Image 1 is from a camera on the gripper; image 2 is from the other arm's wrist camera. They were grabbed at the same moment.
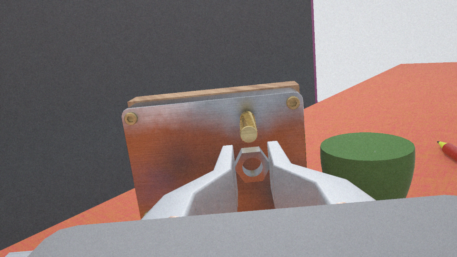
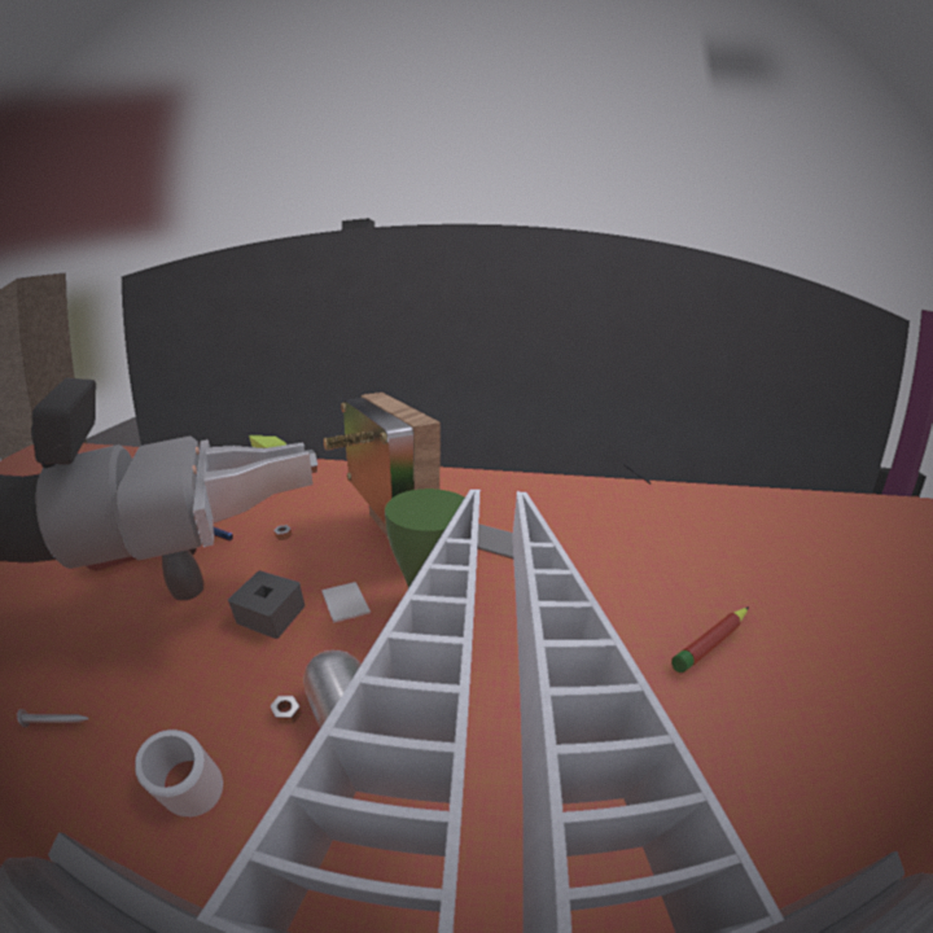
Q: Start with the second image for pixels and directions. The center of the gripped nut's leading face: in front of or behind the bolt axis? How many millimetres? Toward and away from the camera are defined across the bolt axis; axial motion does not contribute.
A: 3.3 mm behind

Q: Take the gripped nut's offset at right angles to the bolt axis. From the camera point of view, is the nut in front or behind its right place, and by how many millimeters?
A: Behind, 3.3 mm

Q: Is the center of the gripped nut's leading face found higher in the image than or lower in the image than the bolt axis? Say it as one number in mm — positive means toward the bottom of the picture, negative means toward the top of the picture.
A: +9.0

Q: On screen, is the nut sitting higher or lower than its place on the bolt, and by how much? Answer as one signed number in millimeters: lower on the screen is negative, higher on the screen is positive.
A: -9.0 mm
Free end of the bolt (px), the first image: (248, 134)
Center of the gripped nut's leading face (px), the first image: (251, 161)
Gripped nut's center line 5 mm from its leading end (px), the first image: (252, 165)
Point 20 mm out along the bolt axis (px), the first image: (250, 149)
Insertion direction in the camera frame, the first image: [0.02, -0.25, 0.97]
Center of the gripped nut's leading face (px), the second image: (314, 460)
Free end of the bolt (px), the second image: (325, 444)
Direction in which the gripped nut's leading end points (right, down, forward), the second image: [0.83, -0.19, 0.52]
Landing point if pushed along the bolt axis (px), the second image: (326, 458)
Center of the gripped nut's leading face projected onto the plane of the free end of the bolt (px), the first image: (250, 155)
